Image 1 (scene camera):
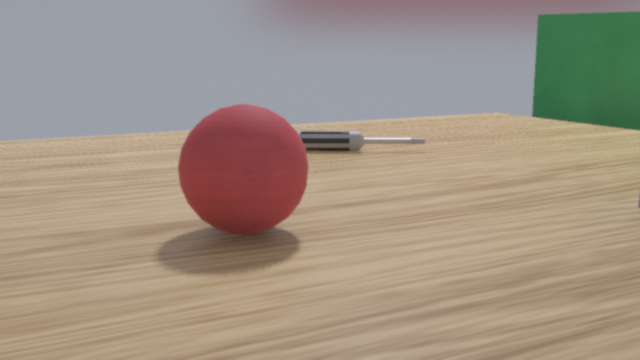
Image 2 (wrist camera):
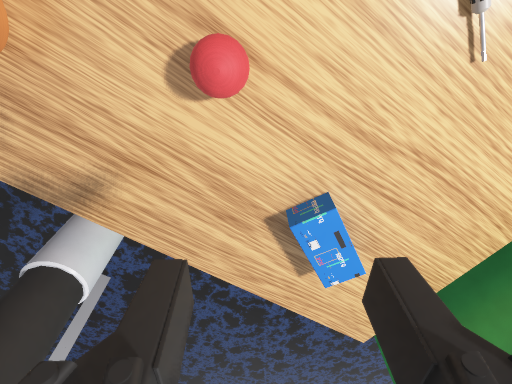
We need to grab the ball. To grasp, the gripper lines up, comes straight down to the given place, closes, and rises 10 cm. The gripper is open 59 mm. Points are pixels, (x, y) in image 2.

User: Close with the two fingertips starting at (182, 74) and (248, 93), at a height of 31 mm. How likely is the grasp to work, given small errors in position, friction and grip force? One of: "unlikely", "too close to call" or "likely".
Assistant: likely
